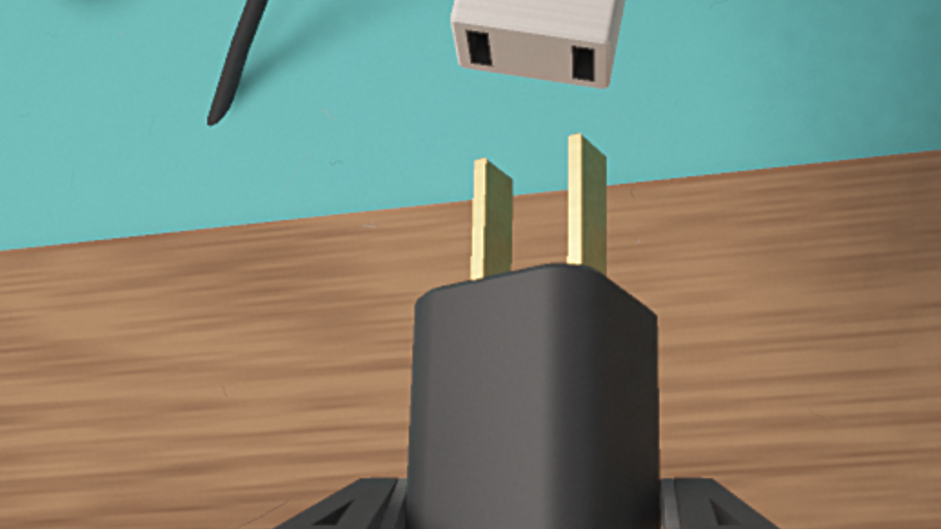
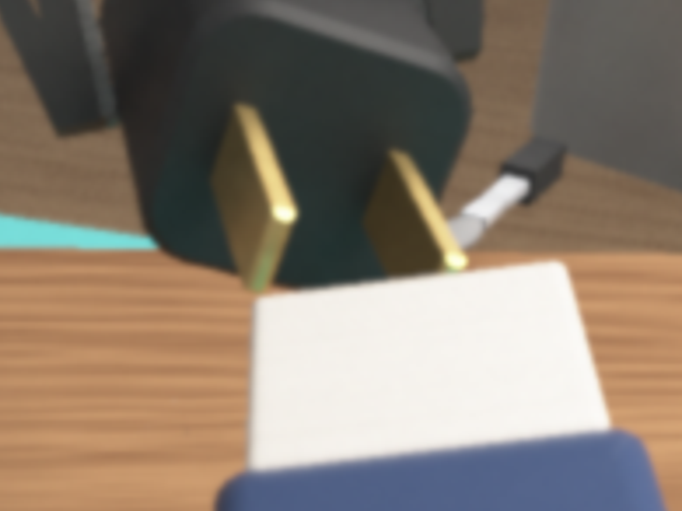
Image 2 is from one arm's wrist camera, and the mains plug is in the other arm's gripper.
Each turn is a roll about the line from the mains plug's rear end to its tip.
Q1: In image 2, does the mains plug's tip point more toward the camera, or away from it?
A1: toward
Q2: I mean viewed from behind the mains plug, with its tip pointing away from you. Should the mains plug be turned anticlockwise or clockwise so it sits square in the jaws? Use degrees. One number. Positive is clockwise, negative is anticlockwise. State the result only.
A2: 28
